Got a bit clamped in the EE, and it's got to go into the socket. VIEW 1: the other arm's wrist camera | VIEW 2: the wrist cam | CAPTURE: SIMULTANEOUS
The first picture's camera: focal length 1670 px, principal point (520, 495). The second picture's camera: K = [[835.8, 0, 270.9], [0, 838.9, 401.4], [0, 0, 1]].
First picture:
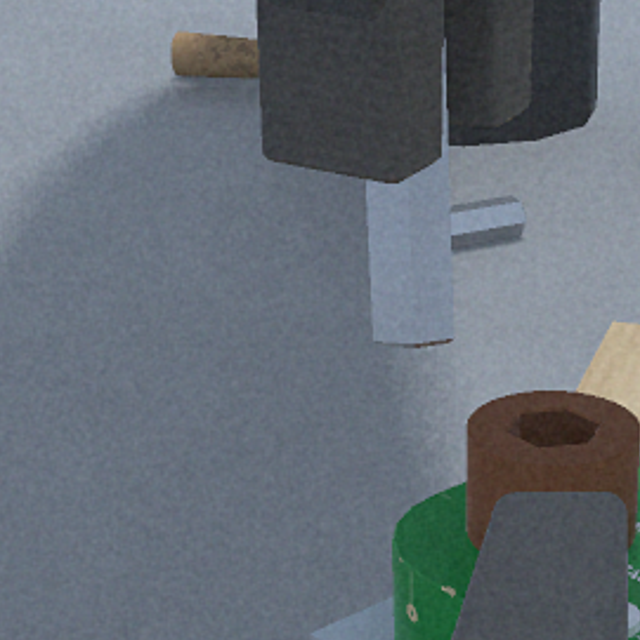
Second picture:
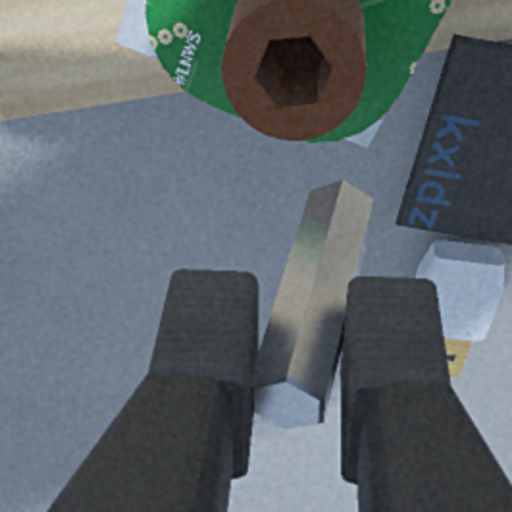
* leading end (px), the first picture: (413, 340)
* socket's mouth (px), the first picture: (553, 426)
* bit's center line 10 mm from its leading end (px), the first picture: (409, 233)
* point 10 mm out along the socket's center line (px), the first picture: (556, 330)
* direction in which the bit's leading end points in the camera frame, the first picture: [0.02, 0.96, 0.28]
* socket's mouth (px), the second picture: (293, 74)
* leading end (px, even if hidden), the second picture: (341, 206)
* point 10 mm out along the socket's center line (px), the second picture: (289, 114)
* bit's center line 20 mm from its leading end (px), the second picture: (307, 328)
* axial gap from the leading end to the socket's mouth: 0.91 cm
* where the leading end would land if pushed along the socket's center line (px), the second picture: (342, 166)
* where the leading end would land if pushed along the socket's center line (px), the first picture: (415, 428)
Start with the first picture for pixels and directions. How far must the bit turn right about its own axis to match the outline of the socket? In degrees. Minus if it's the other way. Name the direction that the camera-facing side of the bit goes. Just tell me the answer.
-22
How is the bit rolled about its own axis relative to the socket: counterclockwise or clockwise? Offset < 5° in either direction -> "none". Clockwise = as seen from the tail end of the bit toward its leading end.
counterclockwise
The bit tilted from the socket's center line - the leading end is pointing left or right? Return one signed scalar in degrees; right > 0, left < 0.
2
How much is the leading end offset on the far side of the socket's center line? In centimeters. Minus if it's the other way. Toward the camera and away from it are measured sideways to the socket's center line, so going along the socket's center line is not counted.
-0.06
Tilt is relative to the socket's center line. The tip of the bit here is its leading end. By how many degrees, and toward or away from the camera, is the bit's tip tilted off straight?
11 degrees, toward the camera.
